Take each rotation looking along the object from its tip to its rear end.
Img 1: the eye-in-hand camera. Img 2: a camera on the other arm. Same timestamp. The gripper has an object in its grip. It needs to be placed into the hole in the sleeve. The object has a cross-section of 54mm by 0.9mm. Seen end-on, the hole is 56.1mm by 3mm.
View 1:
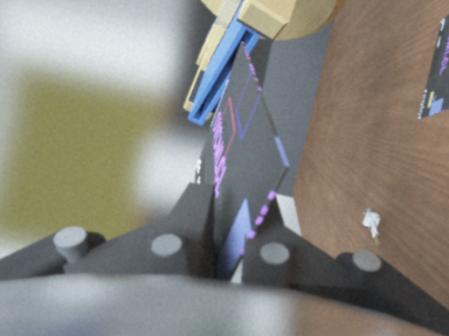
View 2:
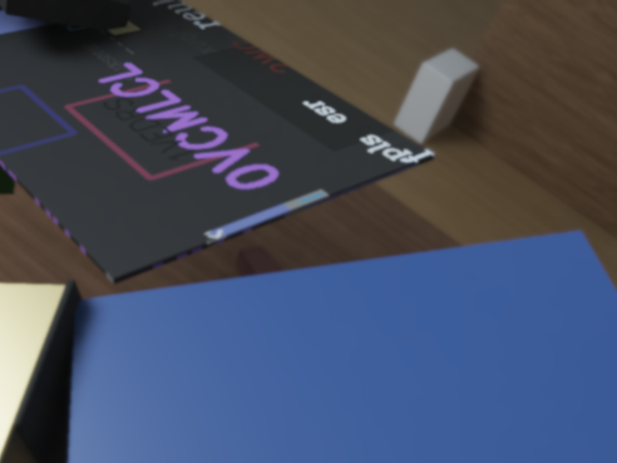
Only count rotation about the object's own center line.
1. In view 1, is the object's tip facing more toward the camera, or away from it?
Away
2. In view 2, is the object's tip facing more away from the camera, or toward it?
Toward
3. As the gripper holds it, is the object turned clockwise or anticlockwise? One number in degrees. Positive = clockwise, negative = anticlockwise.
-17.4
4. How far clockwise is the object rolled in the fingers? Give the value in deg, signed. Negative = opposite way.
-17.4
